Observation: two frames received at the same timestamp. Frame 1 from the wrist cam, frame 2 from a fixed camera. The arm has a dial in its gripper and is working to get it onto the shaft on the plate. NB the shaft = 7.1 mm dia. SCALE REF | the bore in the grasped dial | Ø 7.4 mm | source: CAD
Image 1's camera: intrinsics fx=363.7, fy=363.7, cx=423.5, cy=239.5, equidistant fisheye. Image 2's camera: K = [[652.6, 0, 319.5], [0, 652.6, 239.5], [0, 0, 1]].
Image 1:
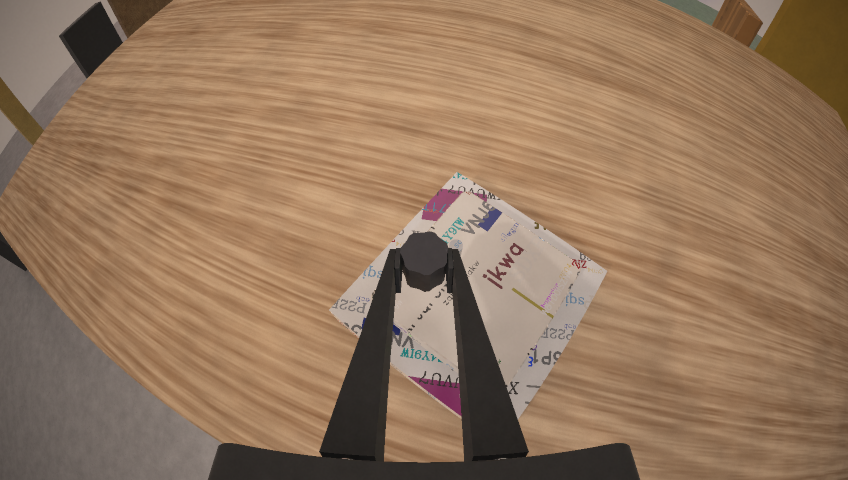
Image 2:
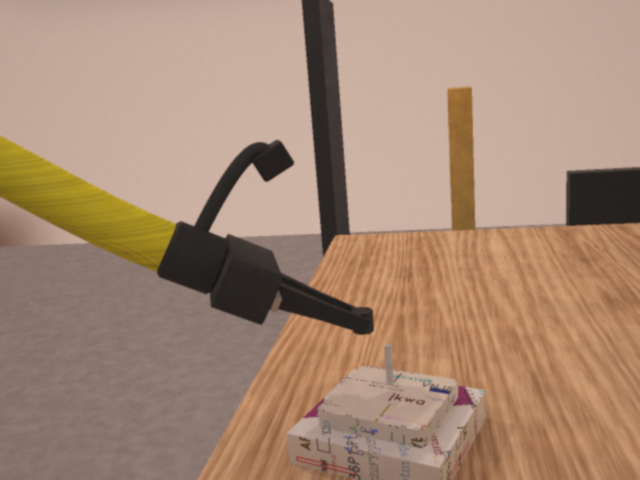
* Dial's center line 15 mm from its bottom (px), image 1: [424, 258]
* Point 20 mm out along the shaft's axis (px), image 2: [386, 325]
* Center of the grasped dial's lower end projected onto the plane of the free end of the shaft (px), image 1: [424, 279]
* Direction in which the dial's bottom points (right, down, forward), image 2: [0.08, 0.97, 0.25]
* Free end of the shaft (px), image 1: [456, 245]
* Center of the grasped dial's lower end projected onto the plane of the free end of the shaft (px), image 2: [364, 341]
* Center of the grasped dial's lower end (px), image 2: [363, 331]
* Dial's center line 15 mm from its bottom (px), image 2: [362, 316]
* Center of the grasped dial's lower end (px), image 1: [424, 271]
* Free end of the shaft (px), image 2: [387, 345]

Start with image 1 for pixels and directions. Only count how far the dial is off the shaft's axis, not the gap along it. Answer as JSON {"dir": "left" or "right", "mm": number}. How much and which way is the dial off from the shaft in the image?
{"dir": "left", "mm": 14.1}

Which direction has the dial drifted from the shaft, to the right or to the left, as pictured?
It has drifted to the left.
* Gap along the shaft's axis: 11.0 mm

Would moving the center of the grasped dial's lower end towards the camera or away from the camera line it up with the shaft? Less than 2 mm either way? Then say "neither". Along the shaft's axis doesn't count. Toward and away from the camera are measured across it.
Away

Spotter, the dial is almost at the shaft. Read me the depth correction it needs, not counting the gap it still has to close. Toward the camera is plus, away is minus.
-20.6 mm
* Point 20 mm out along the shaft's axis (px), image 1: [459, 226]

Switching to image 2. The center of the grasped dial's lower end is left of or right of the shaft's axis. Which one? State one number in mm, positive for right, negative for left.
-22.0

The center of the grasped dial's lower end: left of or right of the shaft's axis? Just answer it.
Left

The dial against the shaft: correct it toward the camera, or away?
toward the camera

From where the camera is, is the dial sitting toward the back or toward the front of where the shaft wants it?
back
